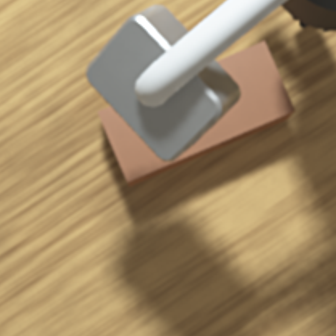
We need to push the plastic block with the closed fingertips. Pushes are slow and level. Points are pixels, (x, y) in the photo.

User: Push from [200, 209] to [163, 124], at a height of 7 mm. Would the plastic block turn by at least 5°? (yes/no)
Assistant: yes

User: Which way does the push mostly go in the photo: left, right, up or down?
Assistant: up
